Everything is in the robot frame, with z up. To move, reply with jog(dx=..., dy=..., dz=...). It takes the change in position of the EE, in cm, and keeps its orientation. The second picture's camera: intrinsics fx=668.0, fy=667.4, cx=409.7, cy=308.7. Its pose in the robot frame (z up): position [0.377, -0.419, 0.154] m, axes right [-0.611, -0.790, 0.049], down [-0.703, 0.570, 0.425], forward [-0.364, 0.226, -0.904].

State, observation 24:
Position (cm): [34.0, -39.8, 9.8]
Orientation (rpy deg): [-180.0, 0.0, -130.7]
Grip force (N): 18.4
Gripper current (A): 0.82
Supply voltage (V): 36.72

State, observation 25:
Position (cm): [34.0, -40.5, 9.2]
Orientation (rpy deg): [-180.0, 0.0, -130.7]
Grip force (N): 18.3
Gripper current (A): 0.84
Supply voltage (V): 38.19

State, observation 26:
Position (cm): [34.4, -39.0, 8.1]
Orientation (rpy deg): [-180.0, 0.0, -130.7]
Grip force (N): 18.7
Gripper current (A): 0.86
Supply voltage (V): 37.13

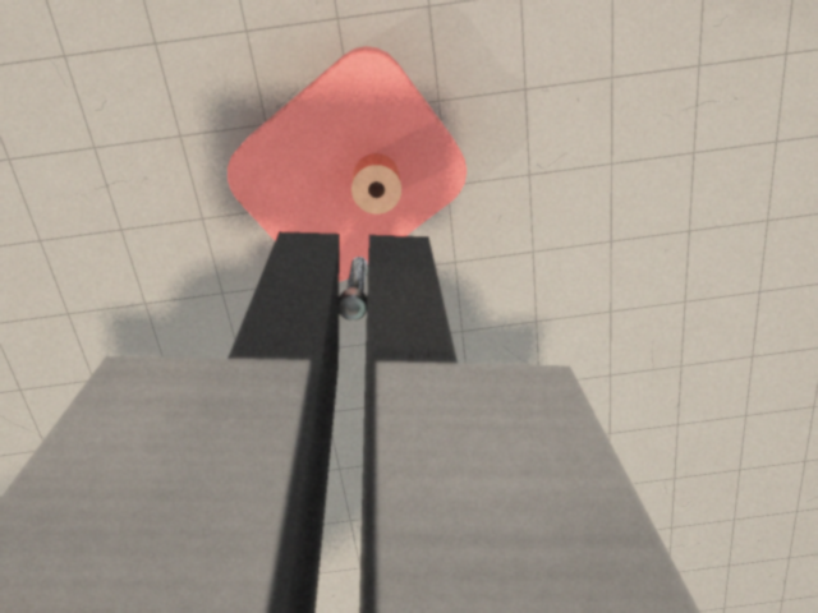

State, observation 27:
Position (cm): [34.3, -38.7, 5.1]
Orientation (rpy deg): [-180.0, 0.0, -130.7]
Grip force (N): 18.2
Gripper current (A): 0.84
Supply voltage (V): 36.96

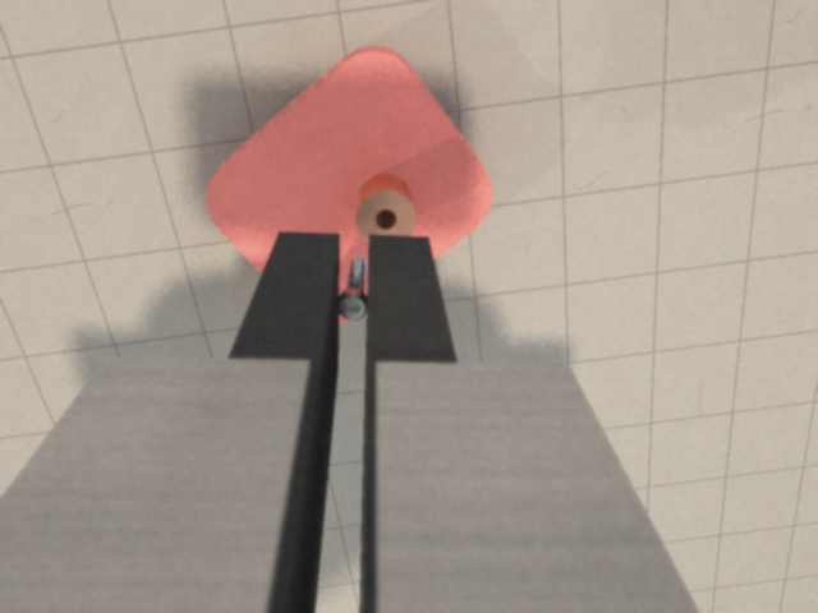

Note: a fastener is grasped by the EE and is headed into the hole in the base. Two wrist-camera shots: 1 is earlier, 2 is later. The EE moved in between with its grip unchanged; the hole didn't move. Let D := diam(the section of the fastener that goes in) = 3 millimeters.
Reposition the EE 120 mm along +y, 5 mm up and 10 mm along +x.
jog(dx=1.0, dy=12.0, dz=0.5)
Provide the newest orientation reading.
[-180.0, 0.0, -130.7]
